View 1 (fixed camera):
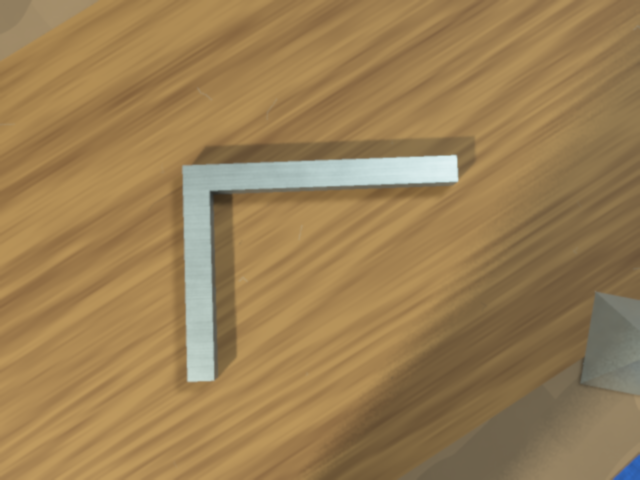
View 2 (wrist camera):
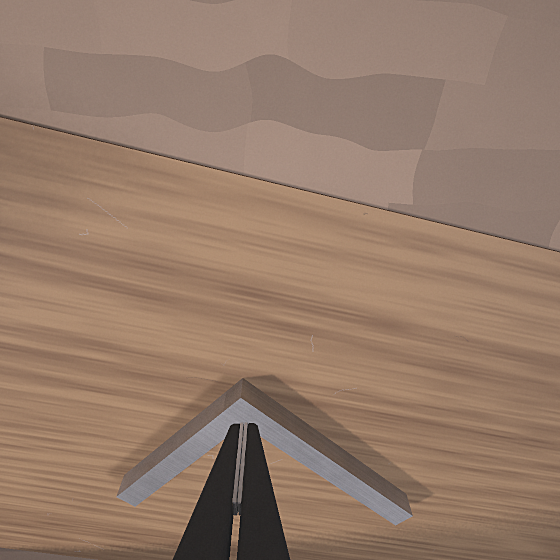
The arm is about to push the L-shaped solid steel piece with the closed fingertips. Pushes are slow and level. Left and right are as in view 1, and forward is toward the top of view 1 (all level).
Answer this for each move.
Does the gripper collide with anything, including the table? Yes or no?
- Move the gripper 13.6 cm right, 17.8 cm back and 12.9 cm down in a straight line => Yes
